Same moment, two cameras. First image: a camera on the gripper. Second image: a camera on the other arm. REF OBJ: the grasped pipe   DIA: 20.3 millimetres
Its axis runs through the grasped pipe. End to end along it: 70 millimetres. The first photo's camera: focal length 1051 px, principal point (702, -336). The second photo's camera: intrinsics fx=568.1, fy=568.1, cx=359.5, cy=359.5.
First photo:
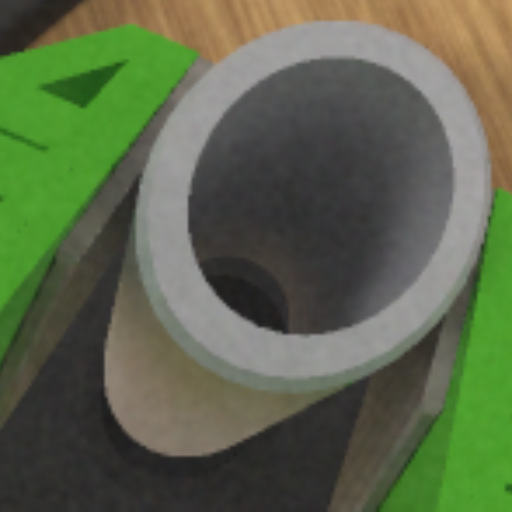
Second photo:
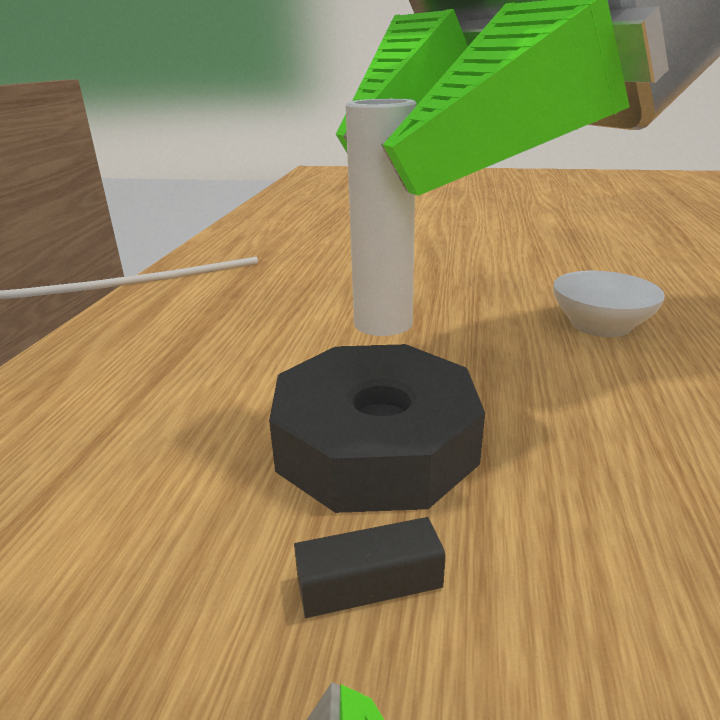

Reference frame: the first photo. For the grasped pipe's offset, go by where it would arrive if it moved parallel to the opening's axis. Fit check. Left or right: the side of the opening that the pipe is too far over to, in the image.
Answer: Left
